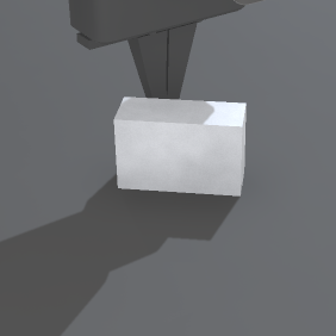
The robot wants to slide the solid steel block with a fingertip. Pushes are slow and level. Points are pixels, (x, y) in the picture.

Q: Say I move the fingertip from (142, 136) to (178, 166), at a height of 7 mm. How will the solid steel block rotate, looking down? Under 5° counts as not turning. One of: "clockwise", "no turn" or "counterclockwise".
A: counterclockwise
